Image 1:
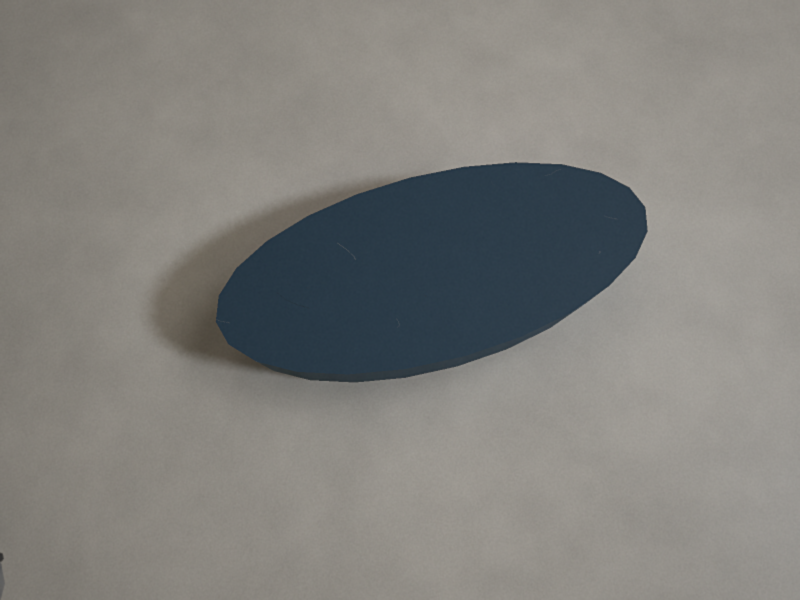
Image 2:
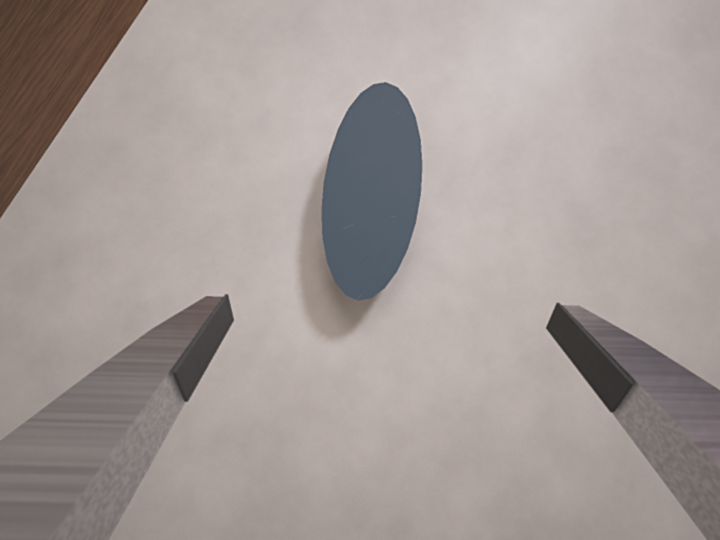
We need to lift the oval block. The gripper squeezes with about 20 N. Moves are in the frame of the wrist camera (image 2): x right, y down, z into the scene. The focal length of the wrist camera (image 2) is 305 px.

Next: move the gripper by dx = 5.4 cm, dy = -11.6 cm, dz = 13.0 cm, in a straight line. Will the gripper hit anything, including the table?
No

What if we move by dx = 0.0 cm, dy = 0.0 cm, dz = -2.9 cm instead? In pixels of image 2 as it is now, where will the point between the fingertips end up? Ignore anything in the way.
(405, 329)

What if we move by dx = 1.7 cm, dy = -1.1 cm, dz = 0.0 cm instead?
(446, 276)

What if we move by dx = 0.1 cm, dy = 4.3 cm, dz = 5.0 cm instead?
(383, 388)

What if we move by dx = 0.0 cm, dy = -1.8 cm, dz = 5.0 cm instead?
(380, 257)
